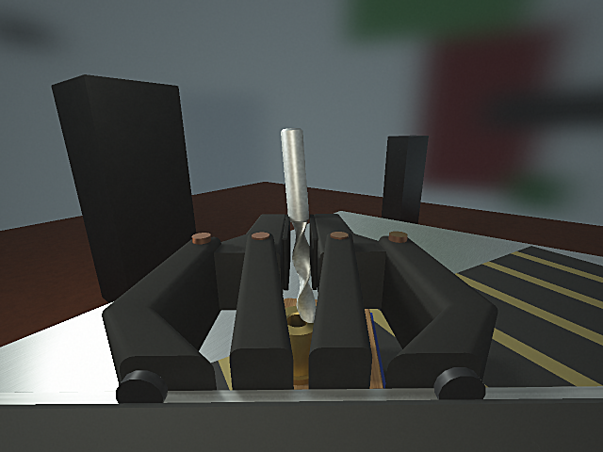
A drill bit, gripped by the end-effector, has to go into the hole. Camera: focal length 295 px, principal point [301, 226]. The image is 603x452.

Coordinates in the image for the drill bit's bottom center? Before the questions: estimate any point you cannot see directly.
[307, 319]

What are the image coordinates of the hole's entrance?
[297, 319]

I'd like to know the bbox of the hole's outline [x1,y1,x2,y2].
[286, 313, 308, 326]

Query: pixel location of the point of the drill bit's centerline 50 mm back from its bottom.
[296, 189]

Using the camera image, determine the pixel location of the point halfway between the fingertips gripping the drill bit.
[300, 235]

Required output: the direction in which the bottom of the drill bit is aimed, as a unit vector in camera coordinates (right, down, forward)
[0.08, 0.97, 0.21]

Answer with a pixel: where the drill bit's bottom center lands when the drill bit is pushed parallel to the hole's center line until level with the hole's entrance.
[307, 322]

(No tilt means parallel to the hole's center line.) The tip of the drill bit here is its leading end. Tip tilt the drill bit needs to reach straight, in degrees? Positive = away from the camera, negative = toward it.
+5°

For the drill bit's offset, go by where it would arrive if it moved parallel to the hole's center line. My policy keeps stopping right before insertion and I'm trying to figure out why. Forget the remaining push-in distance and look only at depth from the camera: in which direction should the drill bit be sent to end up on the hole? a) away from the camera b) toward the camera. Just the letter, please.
a

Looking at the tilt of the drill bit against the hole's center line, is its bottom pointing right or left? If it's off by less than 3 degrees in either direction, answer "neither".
Right

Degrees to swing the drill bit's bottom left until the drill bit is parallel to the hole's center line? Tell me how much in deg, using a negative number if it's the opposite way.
4
